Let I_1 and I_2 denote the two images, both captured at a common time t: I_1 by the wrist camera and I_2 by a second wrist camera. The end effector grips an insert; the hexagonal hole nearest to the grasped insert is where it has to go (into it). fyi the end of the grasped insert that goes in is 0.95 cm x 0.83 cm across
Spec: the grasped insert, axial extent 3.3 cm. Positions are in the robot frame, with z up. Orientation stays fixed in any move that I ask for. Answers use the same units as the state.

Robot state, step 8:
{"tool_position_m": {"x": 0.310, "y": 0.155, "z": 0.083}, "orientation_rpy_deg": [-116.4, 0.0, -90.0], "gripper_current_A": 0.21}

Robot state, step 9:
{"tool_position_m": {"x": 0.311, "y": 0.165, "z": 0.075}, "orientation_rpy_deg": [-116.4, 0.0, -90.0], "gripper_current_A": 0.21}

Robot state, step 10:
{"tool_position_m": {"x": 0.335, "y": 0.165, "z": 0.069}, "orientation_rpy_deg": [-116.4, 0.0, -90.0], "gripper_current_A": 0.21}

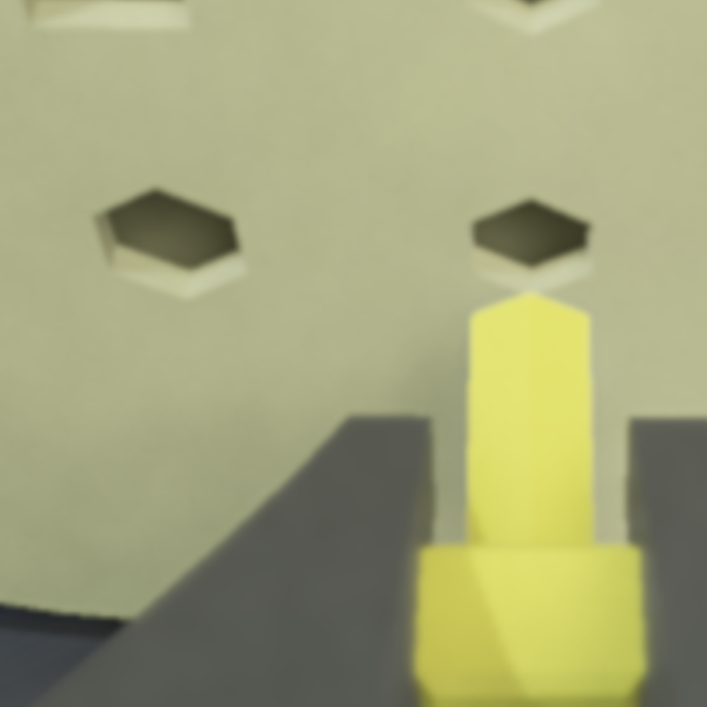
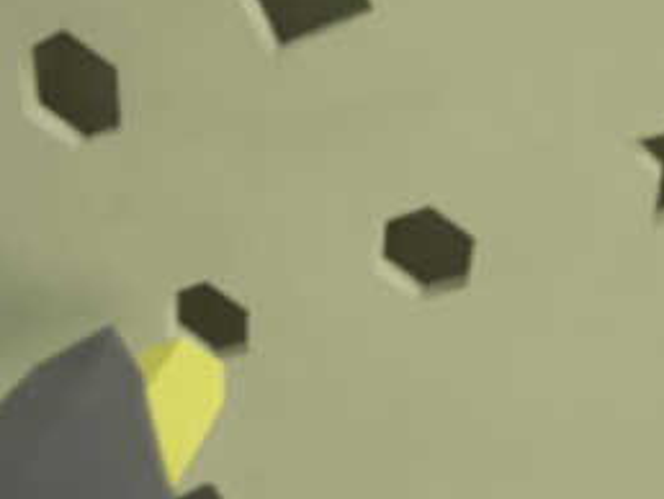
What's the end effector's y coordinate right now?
0.165 m
